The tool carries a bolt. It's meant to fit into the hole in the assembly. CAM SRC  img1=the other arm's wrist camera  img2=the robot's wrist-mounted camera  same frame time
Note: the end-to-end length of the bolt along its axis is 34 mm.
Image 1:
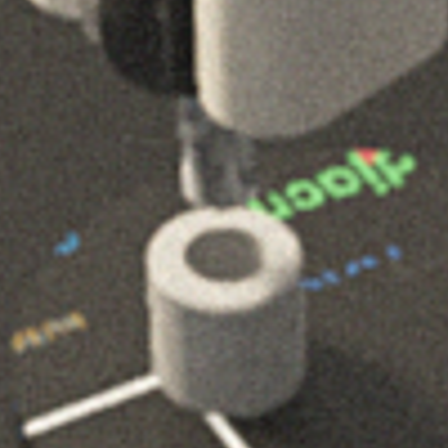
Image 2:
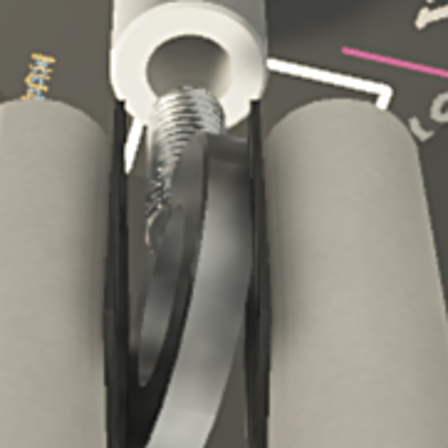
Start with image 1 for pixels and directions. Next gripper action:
It's lined up and straight, so push it straight in.

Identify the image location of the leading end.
(221, 189)

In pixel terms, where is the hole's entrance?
(225, 254)

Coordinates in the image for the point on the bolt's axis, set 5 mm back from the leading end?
(219, 140)

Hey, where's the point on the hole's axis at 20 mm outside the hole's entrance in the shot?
(219, 57)

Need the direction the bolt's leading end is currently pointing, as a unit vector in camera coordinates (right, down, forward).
[0.08, 0.88, 0.47]

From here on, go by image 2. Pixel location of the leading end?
(187, 118)

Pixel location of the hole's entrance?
(189, 72)

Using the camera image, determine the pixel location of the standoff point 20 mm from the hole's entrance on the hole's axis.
(190, 219)

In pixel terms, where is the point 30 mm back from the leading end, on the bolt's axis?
(187, 373)

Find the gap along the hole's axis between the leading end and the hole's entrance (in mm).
6.7 mm

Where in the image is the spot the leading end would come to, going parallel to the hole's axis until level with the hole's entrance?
(187, 73)

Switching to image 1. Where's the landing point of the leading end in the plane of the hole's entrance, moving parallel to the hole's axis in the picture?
(223, 254)

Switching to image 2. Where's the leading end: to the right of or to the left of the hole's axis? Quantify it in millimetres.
left, 0.2 mm
